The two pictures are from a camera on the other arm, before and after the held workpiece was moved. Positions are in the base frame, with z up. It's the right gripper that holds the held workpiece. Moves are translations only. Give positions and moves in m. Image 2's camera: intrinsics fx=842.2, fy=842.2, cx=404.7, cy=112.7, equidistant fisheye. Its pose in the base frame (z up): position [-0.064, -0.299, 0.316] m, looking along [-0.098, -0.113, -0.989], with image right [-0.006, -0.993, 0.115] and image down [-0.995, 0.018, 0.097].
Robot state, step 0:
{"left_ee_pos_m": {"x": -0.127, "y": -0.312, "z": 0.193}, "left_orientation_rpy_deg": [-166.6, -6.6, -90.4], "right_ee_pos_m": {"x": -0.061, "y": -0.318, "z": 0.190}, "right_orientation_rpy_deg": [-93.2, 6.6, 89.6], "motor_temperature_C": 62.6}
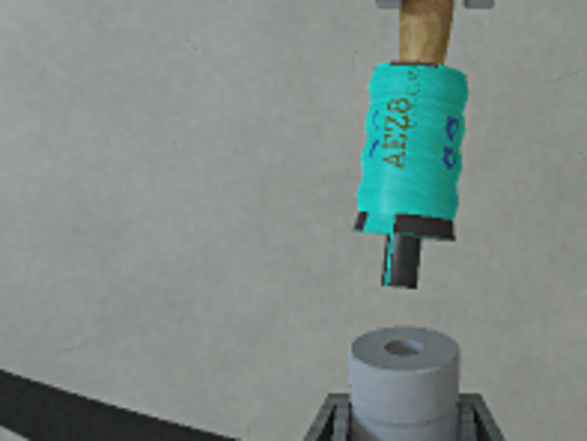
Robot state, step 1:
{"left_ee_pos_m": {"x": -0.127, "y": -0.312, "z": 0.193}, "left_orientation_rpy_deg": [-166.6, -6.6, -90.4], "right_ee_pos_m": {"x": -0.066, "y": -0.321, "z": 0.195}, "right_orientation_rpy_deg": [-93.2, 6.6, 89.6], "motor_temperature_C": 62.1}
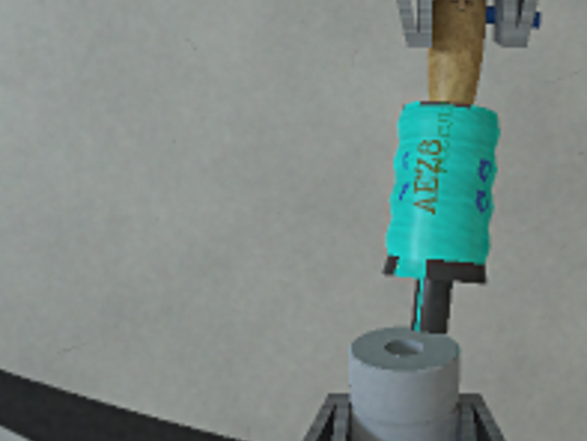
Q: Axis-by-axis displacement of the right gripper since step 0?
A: {"x": -0.005, "y": -0.003, "z": 0.005}

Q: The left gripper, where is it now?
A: {"x": -0.127, "y": -0.312, "z": 0.193}

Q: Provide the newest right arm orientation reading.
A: [-93.2, 6.6, 89.6]
